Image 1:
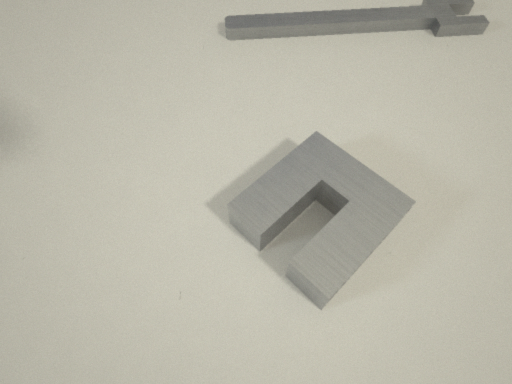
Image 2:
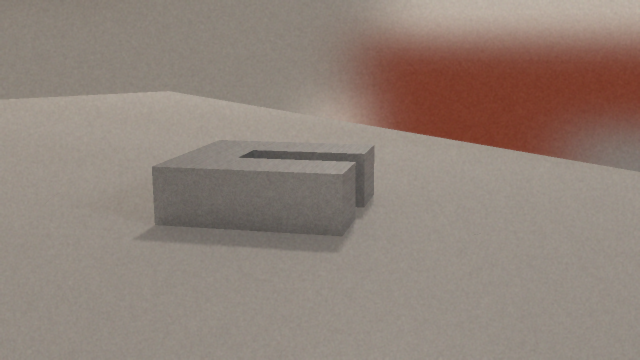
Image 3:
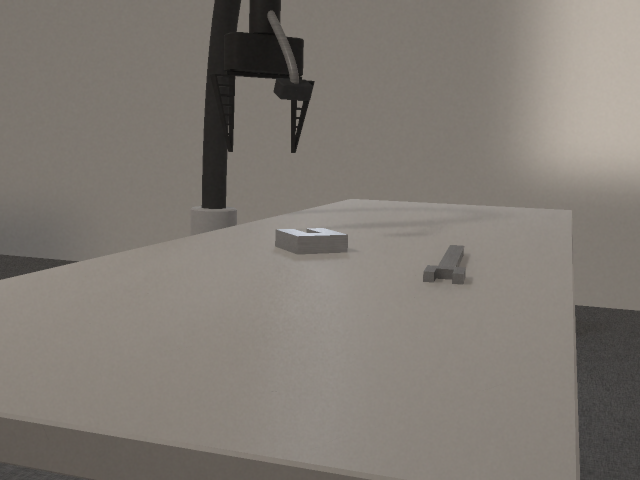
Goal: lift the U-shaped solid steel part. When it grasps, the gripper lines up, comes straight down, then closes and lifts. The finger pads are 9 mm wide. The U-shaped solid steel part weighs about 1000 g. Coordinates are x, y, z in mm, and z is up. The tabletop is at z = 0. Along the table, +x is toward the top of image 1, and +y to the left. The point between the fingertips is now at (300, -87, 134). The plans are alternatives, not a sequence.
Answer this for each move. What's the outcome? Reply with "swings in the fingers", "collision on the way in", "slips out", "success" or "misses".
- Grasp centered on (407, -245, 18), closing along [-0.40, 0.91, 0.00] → slips out
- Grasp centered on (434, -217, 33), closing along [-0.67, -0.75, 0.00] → misses
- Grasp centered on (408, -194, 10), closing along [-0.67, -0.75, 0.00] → swings in the fingers
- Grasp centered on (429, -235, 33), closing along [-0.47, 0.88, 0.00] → misses
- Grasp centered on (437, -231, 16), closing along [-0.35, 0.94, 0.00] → collision on the way in
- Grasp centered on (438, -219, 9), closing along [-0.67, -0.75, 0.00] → success
